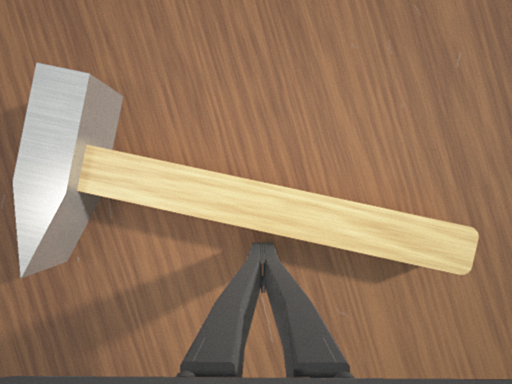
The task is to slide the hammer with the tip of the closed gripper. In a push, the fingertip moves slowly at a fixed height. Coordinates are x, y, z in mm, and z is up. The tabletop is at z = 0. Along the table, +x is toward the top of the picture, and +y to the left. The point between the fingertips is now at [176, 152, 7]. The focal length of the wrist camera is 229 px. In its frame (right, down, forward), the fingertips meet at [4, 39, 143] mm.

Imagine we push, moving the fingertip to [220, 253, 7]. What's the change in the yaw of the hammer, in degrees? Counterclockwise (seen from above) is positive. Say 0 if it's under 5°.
13

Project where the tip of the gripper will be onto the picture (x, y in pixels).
[104, 183]

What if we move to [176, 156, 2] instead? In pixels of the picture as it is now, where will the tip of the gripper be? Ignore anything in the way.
[256, 253]

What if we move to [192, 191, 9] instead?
[200, 229]
